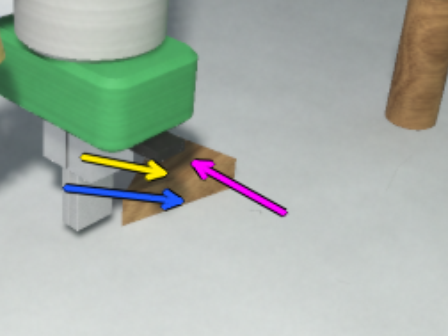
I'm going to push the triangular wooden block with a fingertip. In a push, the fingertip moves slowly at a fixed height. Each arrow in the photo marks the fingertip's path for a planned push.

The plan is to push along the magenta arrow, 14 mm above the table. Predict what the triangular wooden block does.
It slides, and turns counterclockwise by about 20° (seen from above).

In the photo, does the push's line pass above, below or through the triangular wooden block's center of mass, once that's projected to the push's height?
Above it

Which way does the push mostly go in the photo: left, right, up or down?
left

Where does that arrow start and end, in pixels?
From [283, 212] to [195, 163]
